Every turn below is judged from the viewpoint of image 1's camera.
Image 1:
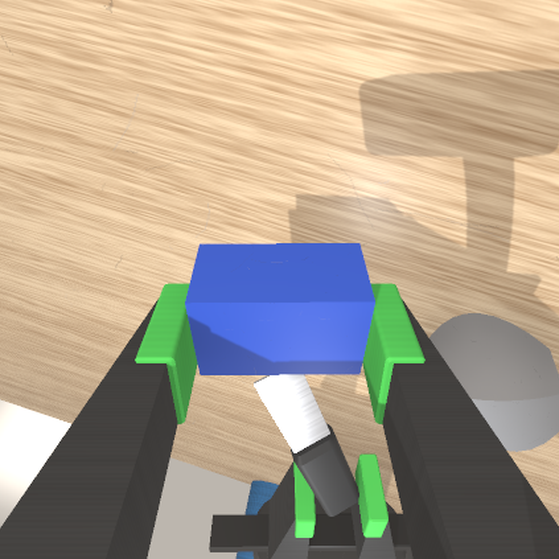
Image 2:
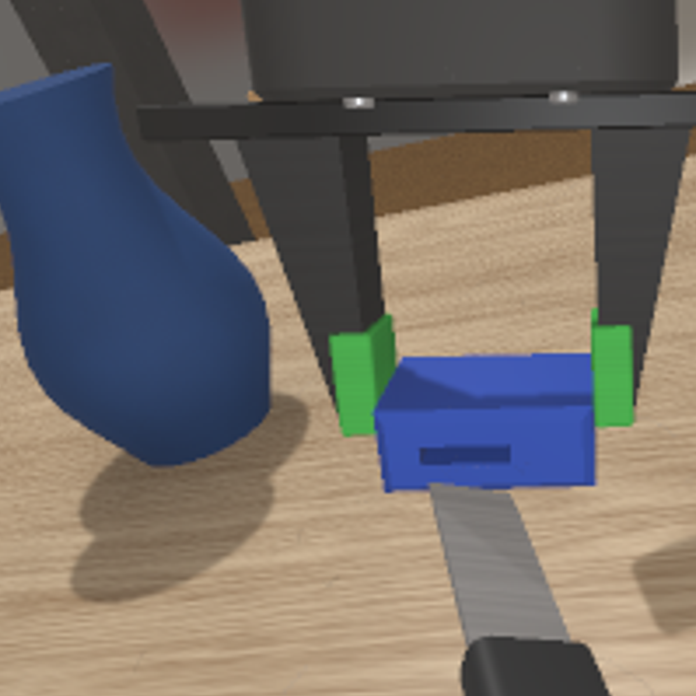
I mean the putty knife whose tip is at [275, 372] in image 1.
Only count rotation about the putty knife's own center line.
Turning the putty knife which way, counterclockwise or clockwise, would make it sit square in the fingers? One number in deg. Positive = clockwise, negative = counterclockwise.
18
